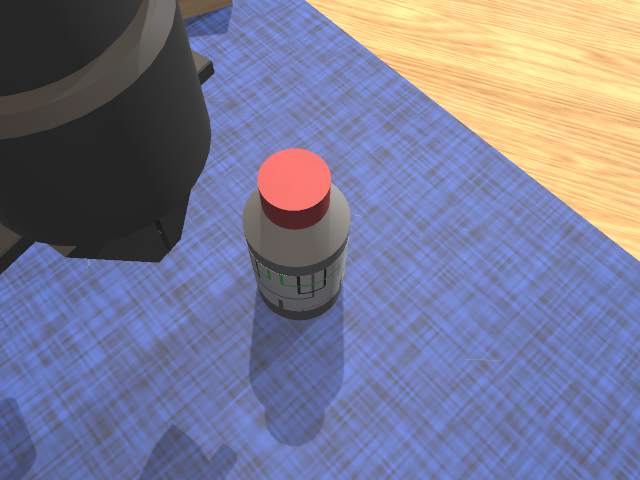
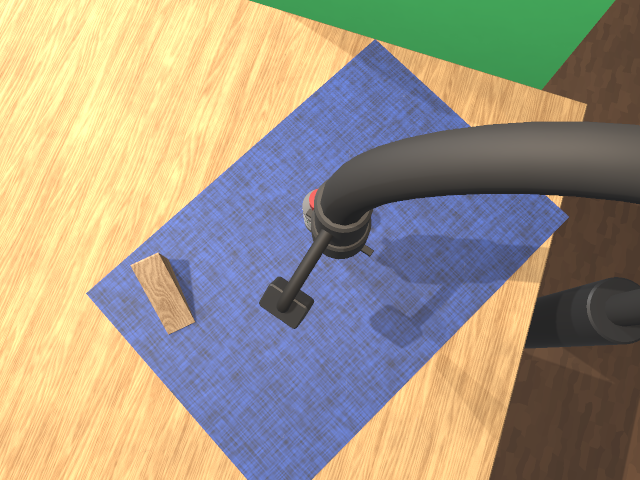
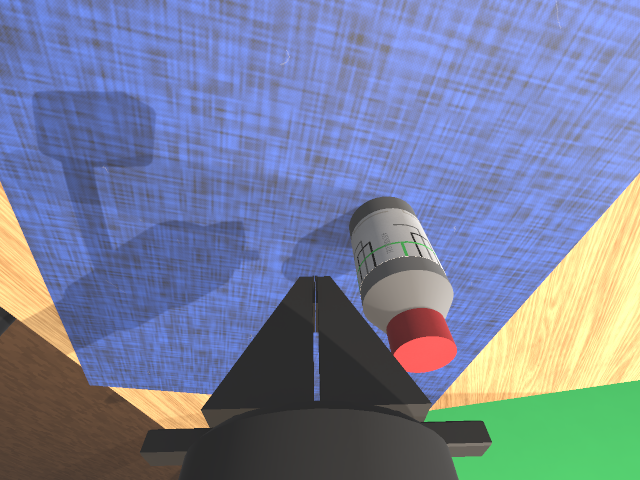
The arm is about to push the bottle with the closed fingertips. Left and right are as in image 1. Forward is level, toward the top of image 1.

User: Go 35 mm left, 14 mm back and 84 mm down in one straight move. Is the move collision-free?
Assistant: Yes.
